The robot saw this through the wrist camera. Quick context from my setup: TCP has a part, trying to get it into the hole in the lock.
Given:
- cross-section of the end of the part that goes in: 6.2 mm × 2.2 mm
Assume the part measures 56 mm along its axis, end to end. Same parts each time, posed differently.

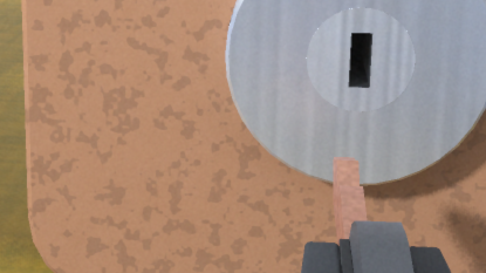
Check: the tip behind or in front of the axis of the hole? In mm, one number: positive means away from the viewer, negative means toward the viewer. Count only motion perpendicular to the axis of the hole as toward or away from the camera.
8.6
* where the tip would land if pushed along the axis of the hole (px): (339, 137)
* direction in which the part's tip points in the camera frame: [0.09, -0.26, 0.96]

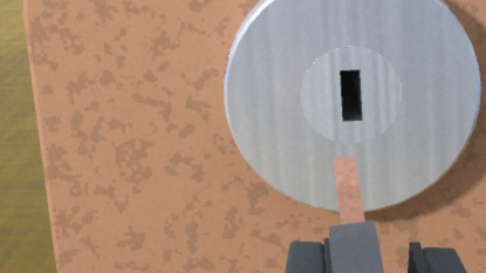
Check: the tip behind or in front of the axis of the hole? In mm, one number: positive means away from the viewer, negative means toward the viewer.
2.8
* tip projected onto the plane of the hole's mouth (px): (338, 119)
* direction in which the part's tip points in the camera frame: [0.09, -0.26, 0.96]

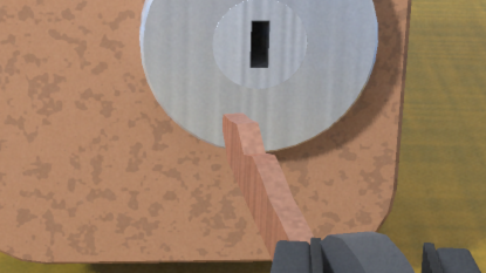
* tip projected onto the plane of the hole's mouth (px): (216, 45)
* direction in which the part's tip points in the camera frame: [-0.18, -0.39, 0.90]

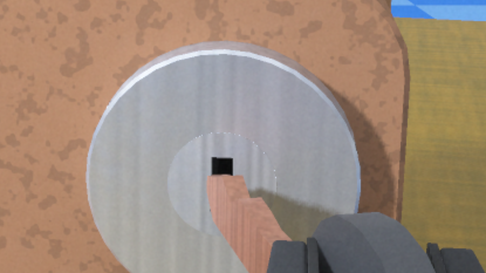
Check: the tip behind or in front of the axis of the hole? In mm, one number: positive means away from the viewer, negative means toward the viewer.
-1.5
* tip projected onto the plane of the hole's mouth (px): (219, 171)
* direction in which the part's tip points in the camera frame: [-0.22, -0.21, 0.95]

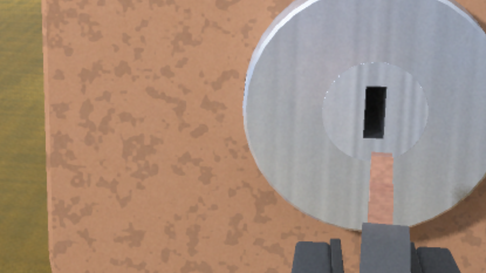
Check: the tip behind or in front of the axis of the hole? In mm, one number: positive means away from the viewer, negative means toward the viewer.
1.6
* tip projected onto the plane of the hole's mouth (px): (373, 125)
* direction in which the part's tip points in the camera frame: [0.17, -0.28, 0.94]
